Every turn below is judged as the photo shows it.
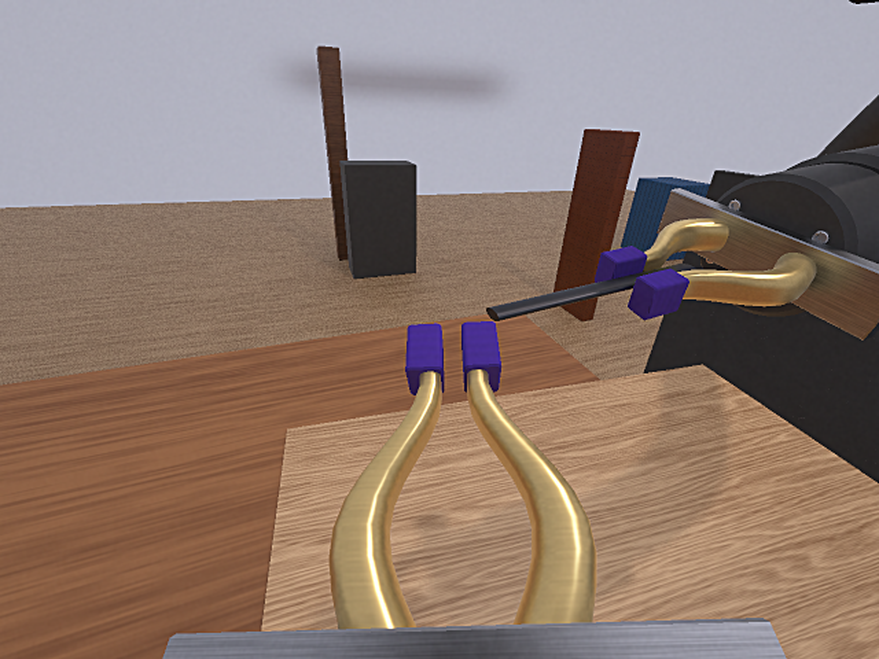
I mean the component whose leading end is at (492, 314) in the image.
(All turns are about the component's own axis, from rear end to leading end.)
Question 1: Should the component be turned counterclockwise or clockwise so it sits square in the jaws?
Clockwise
